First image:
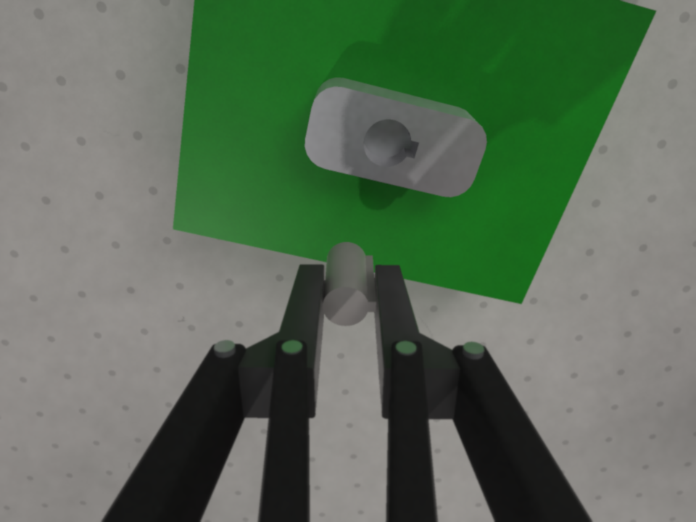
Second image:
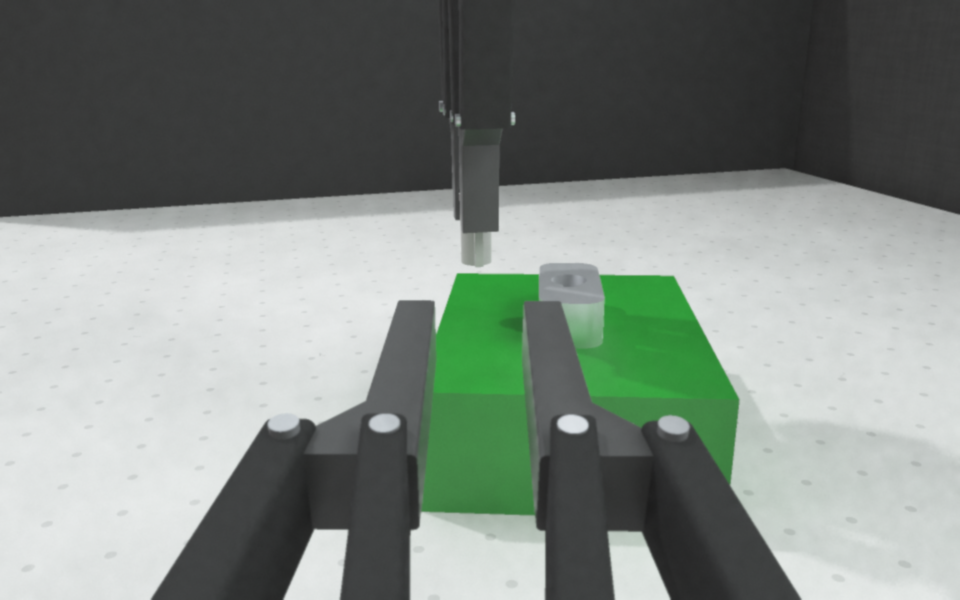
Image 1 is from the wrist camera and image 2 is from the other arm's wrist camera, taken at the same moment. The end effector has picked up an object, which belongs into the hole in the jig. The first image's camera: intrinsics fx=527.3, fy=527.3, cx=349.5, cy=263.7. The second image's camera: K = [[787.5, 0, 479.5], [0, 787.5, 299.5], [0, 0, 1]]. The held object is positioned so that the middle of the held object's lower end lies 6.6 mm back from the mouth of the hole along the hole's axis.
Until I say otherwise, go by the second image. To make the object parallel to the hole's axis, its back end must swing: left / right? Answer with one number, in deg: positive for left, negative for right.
0

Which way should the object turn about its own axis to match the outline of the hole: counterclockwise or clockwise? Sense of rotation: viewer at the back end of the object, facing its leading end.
clockwise

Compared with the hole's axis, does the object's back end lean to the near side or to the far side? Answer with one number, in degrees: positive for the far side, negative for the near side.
0

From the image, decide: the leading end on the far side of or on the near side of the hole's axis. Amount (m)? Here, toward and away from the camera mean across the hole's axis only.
0.0046 m to the far side

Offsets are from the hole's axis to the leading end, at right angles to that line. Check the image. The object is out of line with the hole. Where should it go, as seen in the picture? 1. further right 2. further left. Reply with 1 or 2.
1
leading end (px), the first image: (346, 259)
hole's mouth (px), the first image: (387, 143)
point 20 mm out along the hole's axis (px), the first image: (391, 161)
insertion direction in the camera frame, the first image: [0.00, -0.46, 0.89]
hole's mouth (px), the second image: (569, 279)
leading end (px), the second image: (476, 261)
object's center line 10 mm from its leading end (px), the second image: (476, 239)
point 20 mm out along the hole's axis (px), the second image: (570, 234)
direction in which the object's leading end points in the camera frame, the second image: [0.01, 0.94, 0.33]
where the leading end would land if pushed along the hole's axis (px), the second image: (476, 276)
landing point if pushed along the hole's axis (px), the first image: (346, 251)
